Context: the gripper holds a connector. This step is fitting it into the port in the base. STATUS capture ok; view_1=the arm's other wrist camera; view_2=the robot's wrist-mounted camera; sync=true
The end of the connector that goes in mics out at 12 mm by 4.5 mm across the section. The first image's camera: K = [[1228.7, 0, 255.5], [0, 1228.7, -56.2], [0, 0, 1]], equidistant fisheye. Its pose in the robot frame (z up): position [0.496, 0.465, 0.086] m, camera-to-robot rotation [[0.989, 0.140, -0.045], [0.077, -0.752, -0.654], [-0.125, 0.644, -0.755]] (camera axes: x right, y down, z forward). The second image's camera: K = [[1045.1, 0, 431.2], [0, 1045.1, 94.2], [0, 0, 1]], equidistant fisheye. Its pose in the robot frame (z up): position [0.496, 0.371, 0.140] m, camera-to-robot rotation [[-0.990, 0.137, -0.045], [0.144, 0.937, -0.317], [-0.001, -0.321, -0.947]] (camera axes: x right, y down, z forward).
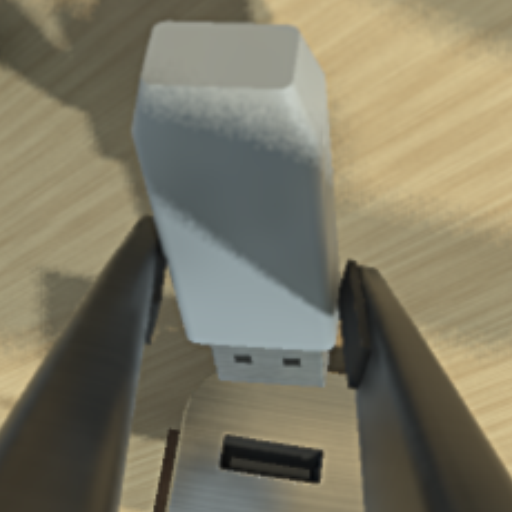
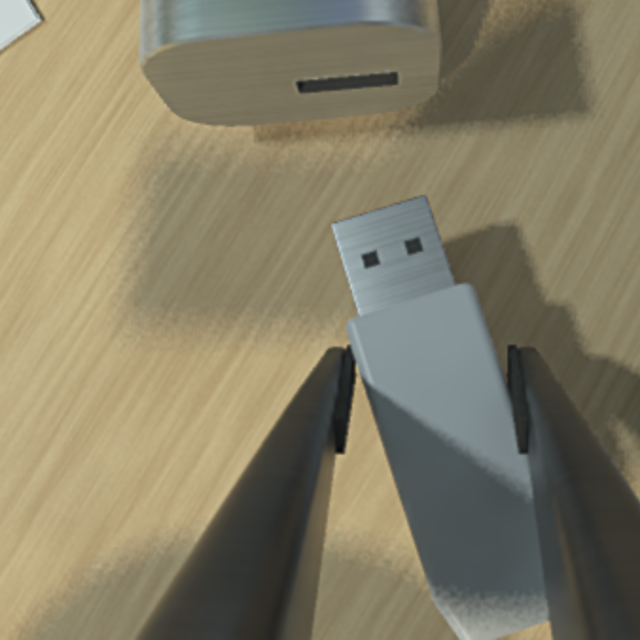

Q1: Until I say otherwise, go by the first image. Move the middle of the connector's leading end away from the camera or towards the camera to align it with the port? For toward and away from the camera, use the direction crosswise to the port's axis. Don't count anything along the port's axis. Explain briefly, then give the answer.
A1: The first image: tip at (274, 367), port at (271, 459)
The second image: tip at (379, 212), port at (347, 82)
Let g be the gap along the axis, d the offset away from the first image's camera, and s the offset to the right in the first image
s ≈ -2.9 mm
In the first image it looks 10.1 mm out along the axis: 0.43 g + 0.9 d + 0.02 s = 10.1
In the second image it looks 15.9 mm out along the axis: 0.94 g + 0.34 d - 0.03 s = 15.9
Solving: g = 15.4 mm, d = 3.9 mm
Final answer: Towards

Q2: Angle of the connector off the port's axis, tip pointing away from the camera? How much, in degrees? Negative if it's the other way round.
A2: 4

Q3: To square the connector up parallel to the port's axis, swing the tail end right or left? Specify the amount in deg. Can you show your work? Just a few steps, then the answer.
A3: Tip at (274, 367)
50 mm back along its center line: (223, 70)
If it were straight, that would be at (357, 69)
The difference has a component of 127.3 px left
At about 12.32 px/mm, that's 127.3 / 12.32 = 10.3 mm
Its tail end leans asin(10.3 / 50) = 12° that way, so its tip points right
Final answer: 12° right

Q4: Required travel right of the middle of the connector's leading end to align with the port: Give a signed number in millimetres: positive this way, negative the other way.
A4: 2.9
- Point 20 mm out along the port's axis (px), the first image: (297, 383)
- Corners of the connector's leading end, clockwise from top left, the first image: (224, 347), (329, 353), (325, 388), (218, 381)
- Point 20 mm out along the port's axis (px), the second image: (360, 245)
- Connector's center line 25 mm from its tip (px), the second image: (442, 410)
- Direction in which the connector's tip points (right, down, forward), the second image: [-0.31, -0.89, 0.34]
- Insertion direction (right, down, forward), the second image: [-0.10, -0.94, 0.32]
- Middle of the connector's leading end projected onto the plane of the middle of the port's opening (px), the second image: (368, 92)
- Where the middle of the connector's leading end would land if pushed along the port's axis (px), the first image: (256, 426)
